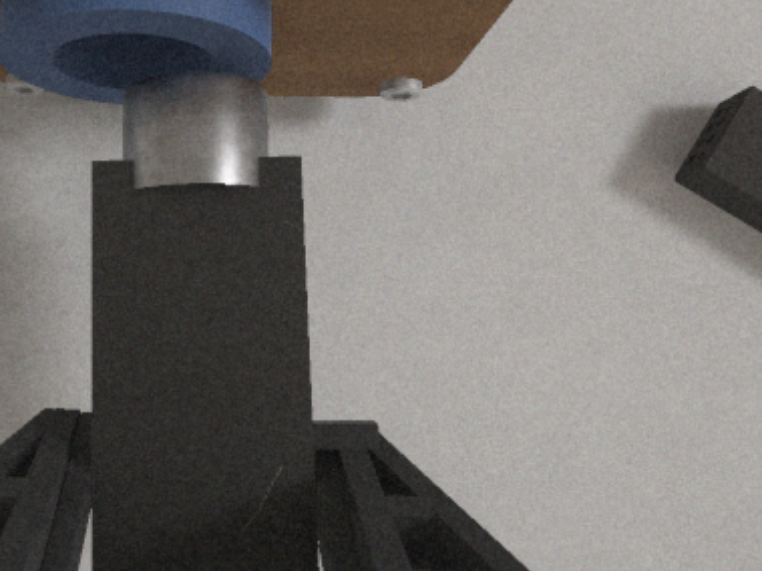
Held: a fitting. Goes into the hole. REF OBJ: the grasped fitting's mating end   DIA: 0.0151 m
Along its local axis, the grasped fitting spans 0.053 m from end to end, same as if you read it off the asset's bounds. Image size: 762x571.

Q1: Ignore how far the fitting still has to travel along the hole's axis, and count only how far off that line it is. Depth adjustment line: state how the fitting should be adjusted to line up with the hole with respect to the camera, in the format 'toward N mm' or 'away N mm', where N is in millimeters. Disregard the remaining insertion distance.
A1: toward 1.4 mm
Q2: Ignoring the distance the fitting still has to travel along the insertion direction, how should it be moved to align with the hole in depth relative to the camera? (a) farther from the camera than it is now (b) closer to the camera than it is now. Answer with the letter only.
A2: b
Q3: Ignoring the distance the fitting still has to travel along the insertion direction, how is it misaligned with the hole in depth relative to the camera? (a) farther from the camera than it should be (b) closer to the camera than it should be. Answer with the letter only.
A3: a
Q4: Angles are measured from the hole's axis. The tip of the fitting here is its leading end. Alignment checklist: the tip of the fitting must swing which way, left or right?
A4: right
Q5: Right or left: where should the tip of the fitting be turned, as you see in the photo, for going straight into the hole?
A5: right
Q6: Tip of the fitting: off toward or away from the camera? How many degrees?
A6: Toward, 3°
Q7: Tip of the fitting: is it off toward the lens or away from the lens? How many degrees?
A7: Toward the lens, 3°
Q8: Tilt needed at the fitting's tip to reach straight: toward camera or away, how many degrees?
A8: Away, 3°
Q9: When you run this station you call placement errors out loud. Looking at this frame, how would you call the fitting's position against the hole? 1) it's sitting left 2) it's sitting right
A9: 2
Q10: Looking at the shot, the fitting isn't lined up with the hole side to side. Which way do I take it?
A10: Left
